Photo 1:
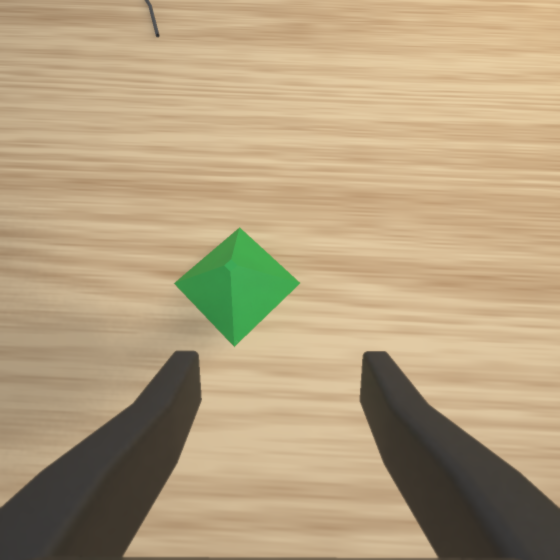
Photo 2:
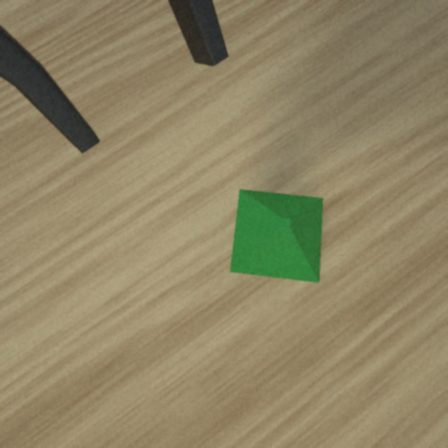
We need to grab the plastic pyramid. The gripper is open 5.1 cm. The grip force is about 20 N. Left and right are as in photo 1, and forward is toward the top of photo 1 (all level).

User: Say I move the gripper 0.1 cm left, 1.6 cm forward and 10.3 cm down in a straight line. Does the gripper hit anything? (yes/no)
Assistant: yes
